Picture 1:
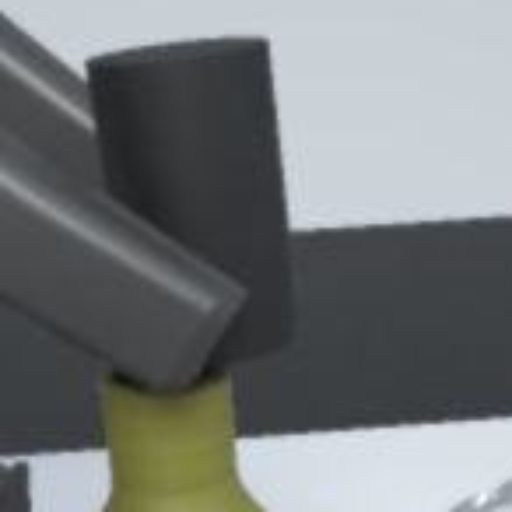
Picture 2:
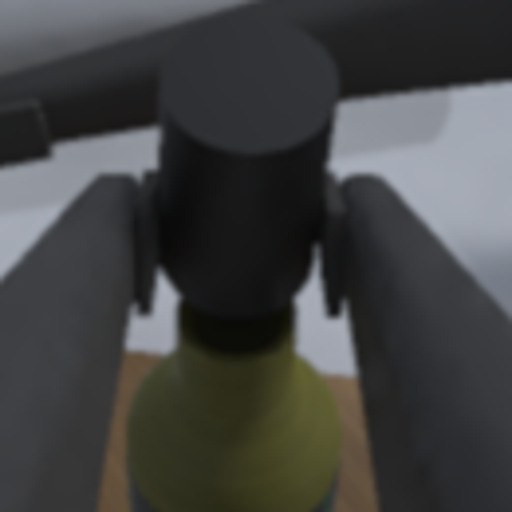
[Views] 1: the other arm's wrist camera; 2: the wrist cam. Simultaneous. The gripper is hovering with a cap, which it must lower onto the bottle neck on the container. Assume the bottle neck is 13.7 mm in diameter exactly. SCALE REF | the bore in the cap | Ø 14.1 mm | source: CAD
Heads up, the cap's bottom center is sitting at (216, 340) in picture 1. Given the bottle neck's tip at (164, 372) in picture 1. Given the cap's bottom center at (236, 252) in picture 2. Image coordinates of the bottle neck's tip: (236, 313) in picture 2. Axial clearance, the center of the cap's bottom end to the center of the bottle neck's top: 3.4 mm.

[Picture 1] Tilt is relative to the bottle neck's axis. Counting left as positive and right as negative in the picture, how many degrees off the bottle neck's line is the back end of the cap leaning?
3°
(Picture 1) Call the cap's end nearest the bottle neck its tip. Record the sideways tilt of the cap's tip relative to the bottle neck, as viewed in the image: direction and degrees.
Right, 3°
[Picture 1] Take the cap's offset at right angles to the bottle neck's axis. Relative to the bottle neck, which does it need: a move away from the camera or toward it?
away
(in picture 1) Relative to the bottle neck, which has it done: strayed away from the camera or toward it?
toward
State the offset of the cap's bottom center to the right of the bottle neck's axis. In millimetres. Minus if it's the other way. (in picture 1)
6
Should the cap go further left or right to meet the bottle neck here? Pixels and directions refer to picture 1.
left
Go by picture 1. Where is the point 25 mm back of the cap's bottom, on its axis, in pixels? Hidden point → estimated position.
(182, 91)
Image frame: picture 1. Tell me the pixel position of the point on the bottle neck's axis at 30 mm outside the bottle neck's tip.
(135, 75)
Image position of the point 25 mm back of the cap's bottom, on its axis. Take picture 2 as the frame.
(247, 107)
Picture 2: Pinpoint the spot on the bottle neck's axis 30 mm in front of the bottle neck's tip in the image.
(241, 131)
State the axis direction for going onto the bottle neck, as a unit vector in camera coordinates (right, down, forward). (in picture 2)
[0.00, 0.64, 0.77]
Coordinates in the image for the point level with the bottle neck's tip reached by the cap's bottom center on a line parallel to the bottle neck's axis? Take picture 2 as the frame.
(236, 270)
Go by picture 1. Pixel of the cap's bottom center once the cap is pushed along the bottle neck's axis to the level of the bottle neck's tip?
(219, 371)
